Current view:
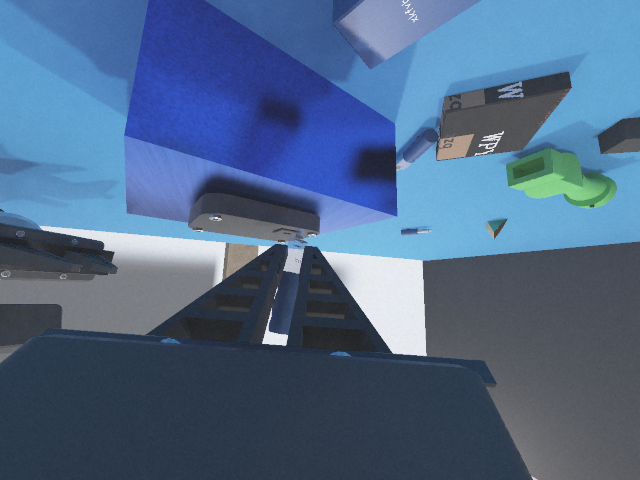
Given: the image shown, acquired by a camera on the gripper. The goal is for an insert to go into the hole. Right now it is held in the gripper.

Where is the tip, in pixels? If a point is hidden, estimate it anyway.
(301, 229)

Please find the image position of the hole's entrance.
(287, 233)

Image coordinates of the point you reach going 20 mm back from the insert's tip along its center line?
(291, 273)

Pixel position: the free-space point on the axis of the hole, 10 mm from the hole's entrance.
(286, 252)

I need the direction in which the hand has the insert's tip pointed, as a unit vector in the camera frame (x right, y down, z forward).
[0.18, -0.95, 0.26]

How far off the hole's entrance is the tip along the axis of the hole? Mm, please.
2 mm

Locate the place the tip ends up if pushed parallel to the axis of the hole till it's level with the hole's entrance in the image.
(301, 224)

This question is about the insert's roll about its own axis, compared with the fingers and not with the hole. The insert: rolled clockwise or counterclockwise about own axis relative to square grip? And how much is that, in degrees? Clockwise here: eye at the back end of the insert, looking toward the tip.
Can't tell exactly from this view: probably between 2° clockwise and 46° counterclockwise. I'd look again from closer, or from another side.

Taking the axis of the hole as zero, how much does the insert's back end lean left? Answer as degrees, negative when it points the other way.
9

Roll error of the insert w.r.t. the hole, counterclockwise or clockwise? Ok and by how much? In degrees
Can't tell exactly from this view: probably between 30° clockwise and 18° counterclockwise. A closer look or another angle would help.

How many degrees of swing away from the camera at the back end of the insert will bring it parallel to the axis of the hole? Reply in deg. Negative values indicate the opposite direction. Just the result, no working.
5

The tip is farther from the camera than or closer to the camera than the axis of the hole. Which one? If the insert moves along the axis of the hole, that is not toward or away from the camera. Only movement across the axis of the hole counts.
closer
